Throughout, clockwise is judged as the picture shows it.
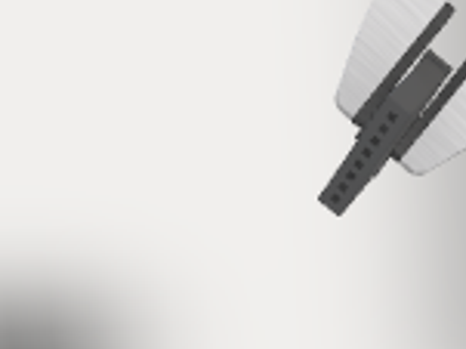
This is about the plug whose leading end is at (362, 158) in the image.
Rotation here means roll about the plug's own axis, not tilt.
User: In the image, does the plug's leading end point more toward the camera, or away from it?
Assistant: toward

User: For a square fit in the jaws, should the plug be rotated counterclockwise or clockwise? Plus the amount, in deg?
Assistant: 3 deg clockwise
